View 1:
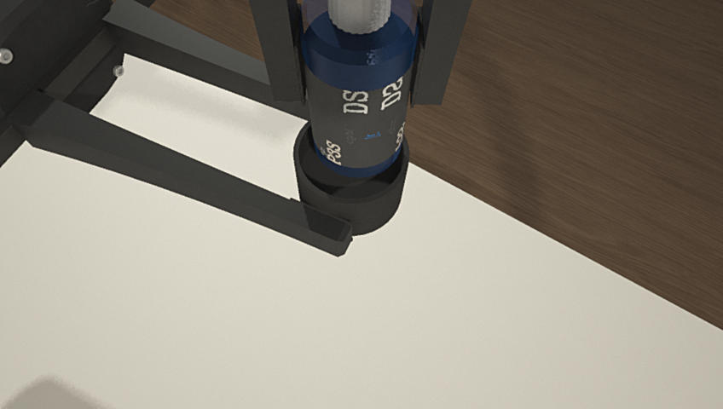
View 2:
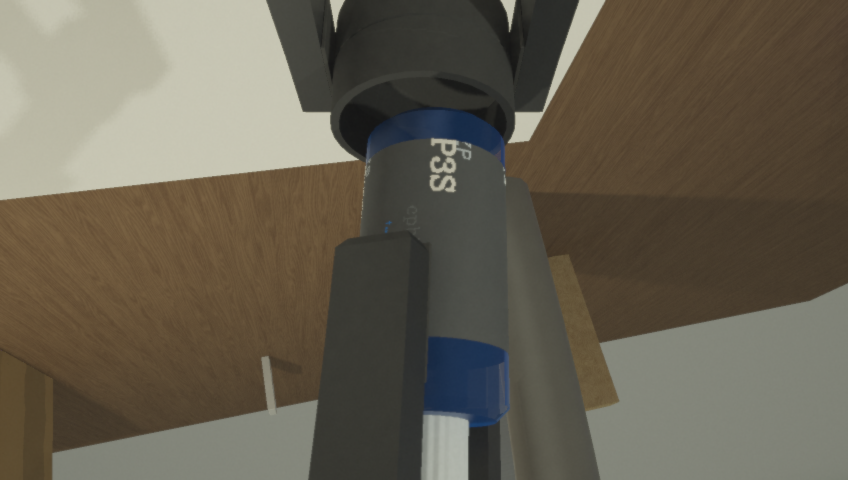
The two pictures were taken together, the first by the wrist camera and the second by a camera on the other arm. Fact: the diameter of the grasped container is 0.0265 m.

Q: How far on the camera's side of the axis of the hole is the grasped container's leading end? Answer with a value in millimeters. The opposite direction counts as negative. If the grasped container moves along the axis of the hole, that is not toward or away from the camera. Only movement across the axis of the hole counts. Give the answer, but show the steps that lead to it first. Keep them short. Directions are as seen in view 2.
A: View 2: leading end at [436, 140], hole at [422, 129]
View 1: leading end at [357, 142], hole at [351, 152]
Let g be the gap along the axis, d the offset away from view 2's camera, and s the offset to the right in view 2
s ≈ 2.6 mm
In view 2 it looks 2.2 mm out along the axis: 0.84 g + 0.54 d - 0.01 s = 2.2
In view 1 it looks 1.8 mm across the axis (right is positive): 0.92 d + 0.39 s = 1.8
Solving: g = 2.1 mm, d = 0.9 mm
Answer: -0.9

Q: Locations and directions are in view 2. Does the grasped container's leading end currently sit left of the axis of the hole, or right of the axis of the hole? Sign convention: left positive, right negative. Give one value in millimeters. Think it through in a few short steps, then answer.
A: Leading end at [436, 140], hole at [422, 129]
Gap along the axis ≈ 2.1 mm
Pushed straight in, it lands at [436, 131]
Its miss has a component of 13.3 px right
Scale that way ≈ 5.11 px/mm
Offset = 13.3 / 5.11 = 2.6 mm
Answer: -2.6

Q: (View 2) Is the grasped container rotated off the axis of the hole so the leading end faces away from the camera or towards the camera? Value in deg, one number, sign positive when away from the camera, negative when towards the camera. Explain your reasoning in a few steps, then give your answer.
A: Leading end at [436, 140]
50 mm back along its center line: [427, 403]
If it were straight, that would be at [438, 404]
The difference has a component of 0.3 px towards the camera
At about 0.83 px/mm, that's 0.3 / 0.83 = 0.4 mm
Its tail end leans asin(0.4 / 50) = 0° that way
Answer: 0
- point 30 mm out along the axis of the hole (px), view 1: [353, 87]
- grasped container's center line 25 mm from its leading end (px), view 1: [358, 91]
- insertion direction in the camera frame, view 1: [-0.03, 0.46, 0.89]
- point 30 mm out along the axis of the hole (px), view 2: [422, 274]
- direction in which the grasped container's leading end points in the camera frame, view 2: [0.04, -0.92, 0.39]
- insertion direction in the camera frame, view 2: [0.00, -0.92, 0.38]
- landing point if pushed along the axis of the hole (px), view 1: [357, 146]

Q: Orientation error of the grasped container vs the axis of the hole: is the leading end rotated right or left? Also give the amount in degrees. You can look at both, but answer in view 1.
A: 1° right
